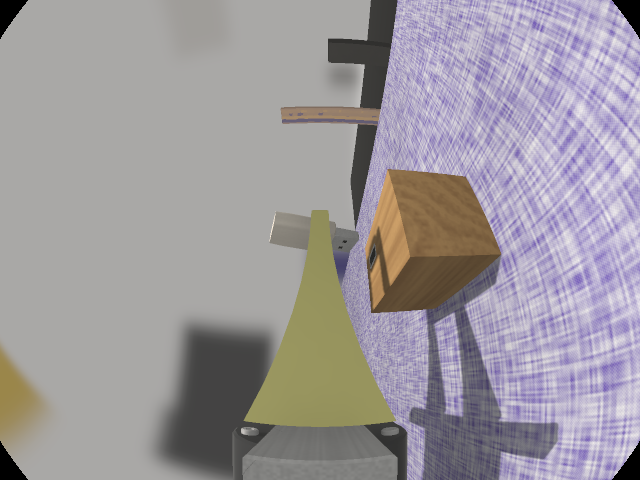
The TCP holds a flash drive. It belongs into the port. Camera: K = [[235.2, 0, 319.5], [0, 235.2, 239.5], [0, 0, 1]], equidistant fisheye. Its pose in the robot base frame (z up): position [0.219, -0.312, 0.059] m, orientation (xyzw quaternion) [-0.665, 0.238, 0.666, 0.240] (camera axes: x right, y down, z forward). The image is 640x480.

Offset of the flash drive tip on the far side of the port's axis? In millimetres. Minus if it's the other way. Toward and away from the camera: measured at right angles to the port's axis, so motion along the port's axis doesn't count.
+1.5

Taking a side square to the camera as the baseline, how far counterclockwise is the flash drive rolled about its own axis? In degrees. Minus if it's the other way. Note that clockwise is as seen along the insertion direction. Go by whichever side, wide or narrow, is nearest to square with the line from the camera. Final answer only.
+35

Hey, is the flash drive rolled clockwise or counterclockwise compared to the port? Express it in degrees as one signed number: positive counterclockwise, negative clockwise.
0

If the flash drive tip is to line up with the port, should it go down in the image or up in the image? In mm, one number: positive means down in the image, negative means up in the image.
+6.7

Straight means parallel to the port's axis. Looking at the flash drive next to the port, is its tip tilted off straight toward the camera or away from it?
Its tip is tilted off away from the camera.

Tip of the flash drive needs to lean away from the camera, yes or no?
No

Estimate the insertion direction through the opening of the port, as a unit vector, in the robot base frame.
[0.00, 0.00, -1.00]

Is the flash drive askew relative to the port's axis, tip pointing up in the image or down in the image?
down

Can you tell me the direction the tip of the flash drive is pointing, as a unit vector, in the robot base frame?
[-0.29, 0.03, -0.96]

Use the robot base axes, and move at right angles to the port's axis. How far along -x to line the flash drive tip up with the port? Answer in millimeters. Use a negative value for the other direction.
+2.8

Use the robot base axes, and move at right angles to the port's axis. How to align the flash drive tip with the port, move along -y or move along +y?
-y

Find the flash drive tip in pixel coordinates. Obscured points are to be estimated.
(353,242)

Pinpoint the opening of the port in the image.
(372,256)

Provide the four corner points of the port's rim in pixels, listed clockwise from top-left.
(374,245), (375,254), (370,267), (369,258)

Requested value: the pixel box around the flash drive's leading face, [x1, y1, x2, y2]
[348, 231, 359, 252]

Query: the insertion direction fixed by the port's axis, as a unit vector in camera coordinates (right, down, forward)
[1.00, 0.00, 0.00]

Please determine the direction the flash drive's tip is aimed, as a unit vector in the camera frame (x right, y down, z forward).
[0.96, 0.17, 0.24]

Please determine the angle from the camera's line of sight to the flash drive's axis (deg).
68

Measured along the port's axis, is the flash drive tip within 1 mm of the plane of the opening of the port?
no

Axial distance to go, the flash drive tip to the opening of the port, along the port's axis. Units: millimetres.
8.8 mm

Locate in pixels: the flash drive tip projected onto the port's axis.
(354,256)

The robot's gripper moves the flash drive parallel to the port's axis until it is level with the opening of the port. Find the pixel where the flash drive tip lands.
(371,242)
